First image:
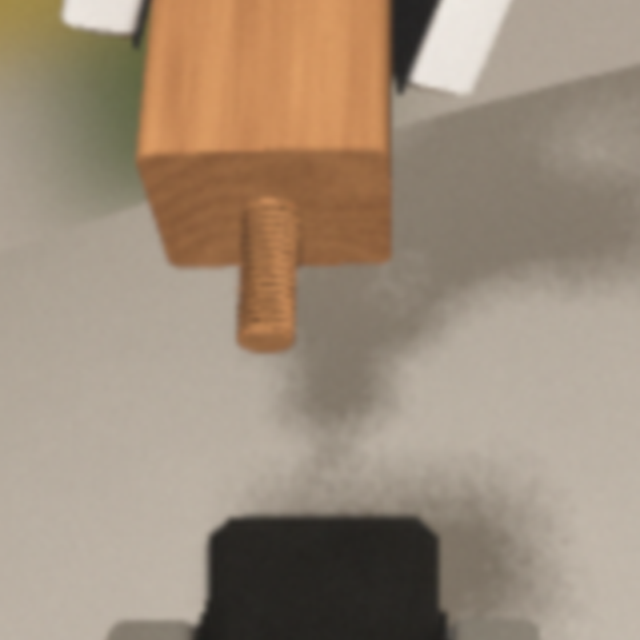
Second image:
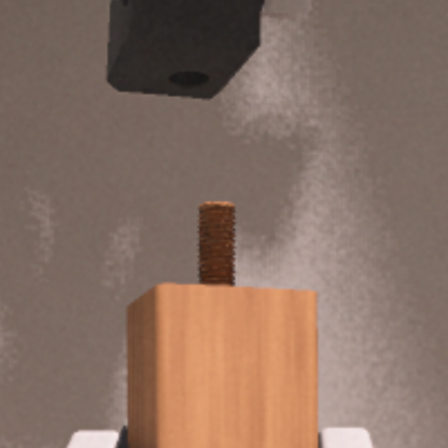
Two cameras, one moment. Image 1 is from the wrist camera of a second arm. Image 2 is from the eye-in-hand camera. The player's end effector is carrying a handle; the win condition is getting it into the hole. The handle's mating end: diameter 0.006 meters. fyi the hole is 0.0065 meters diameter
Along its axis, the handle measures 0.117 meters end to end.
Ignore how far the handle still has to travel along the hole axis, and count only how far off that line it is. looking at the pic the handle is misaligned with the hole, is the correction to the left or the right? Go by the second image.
to the left

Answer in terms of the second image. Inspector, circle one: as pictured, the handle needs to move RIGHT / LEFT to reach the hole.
Left
